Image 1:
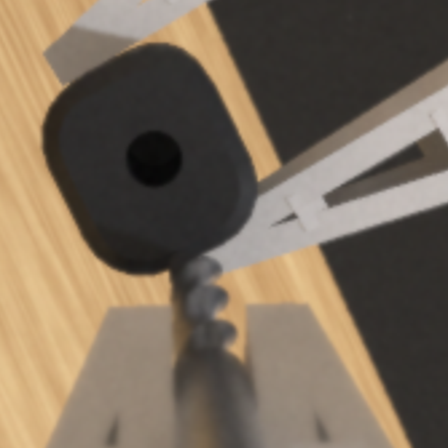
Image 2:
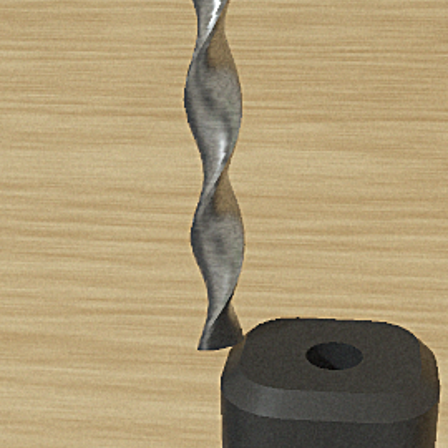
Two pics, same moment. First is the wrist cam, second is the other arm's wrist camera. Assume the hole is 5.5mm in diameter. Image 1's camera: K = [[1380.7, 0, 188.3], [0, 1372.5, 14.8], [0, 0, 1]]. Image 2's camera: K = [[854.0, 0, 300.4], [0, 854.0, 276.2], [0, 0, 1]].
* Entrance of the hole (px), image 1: (154, 159)
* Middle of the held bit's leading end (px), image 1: (194, 268)
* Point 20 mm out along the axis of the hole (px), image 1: (153, 185)
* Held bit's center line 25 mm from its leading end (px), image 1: (203, 328)
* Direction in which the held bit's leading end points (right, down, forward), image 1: [-0.02, -0.01, 1.00]
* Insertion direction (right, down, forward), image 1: [-0.02, -0.01, 1.00]
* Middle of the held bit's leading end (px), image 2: (220, 343)
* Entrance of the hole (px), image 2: (334, 355)
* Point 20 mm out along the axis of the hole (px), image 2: (340, 153)
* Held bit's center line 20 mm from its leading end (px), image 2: (214, 144)
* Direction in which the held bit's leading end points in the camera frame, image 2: [-0.01, 0.92, 0.40]
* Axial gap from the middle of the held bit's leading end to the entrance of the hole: 0.2 mm
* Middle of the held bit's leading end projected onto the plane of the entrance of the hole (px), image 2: (220, 344)
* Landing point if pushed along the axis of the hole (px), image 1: (194, 267)

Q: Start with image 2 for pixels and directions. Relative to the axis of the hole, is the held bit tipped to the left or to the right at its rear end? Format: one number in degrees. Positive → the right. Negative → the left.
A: 0.0

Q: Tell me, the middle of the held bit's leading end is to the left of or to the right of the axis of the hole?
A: Left

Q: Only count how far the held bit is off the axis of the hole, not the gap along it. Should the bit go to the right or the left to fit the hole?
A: It should go to the right.

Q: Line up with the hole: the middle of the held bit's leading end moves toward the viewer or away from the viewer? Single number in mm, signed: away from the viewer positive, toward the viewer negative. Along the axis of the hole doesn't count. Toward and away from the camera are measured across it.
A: -2.3

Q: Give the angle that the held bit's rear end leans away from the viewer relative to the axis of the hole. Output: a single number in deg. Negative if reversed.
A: 0.0

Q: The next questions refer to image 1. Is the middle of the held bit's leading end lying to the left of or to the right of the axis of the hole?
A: Right

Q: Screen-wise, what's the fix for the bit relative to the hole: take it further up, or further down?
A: Take it further up on the screen.

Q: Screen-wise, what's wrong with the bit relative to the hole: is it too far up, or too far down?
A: It's too far down on the screen.
